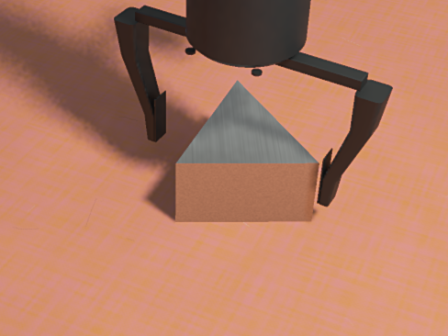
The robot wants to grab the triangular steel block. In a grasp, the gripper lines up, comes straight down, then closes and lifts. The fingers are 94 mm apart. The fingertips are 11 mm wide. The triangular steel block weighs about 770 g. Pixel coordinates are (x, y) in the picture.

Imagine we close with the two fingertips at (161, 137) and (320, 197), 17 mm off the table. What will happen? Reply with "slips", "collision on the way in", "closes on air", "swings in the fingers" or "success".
success
